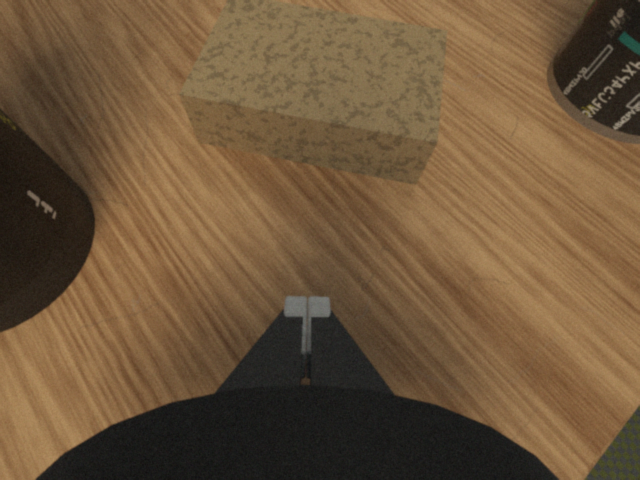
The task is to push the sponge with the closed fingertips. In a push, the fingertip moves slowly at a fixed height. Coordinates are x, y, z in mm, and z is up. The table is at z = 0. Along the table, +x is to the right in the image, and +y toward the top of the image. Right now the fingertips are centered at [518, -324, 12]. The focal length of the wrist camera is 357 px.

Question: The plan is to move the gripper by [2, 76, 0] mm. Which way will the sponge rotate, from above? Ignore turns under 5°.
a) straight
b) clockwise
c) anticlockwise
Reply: a
